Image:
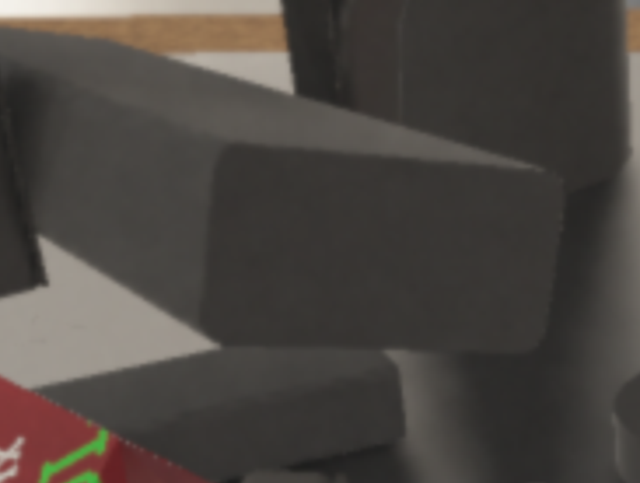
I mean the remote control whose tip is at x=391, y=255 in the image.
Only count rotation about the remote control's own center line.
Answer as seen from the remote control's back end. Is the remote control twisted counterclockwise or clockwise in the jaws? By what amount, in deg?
16° counterclockwise
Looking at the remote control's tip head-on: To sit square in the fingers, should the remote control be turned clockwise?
No
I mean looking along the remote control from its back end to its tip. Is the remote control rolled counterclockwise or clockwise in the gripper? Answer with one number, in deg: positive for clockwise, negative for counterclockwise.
-16
